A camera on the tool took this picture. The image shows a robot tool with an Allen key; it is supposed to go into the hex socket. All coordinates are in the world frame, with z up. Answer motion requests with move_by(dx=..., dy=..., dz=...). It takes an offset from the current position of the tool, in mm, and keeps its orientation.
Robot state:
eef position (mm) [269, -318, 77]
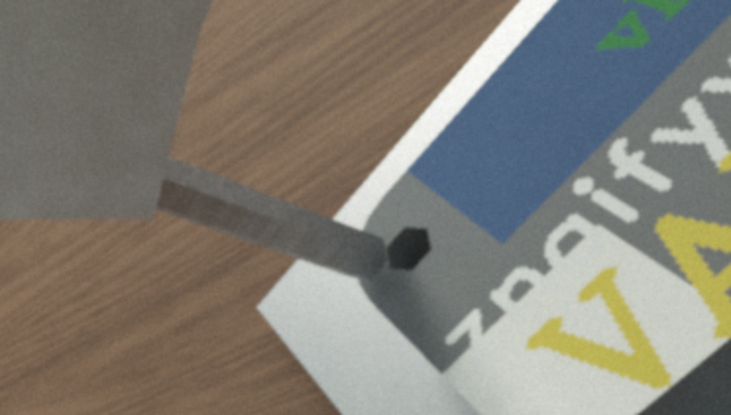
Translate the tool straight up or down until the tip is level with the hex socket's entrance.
move_by(dx=0, dy=0, dz=-2)
